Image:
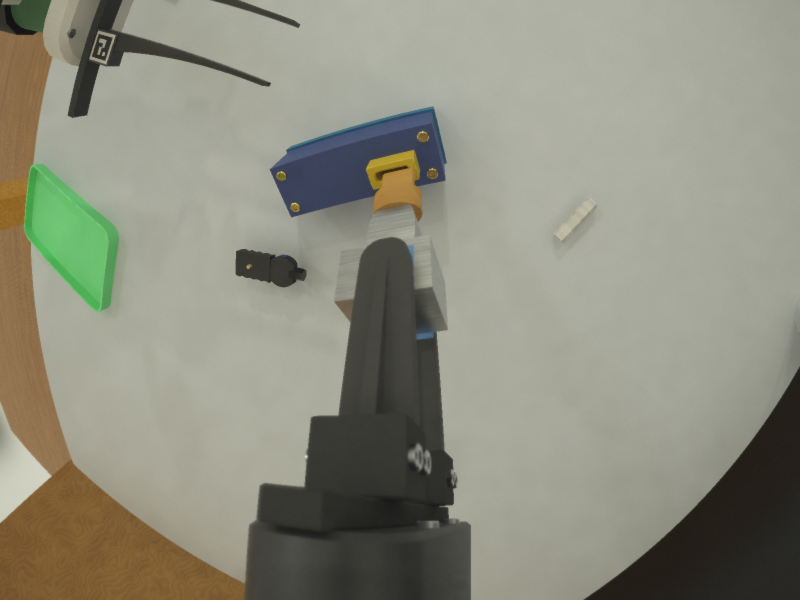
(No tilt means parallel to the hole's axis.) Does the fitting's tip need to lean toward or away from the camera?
It needs to lean away from the camera.
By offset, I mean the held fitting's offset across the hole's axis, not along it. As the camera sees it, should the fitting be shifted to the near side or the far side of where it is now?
the far side
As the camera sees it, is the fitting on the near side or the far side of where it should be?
the near side
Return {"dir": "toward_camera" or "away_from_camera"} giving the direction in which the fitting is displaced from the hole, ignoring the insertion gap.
{"dir": "toward_camera"}
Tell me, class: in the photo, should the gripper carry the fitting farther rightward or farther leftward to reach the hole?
It should carry it farther leftward.
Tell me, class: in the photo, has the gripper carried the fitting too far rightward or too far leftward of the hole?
It has carried it too far rightward.
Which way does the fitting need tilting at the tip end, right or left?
Right
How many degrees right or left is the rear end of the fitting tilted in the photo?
7° right.
